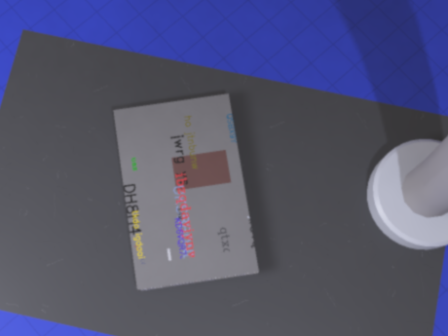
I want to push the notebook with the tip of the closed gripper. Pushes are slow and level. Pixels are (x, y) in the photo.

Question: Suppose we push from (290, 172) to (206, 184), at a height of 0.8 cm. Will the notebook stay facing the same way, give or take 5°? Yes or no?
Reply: Yes
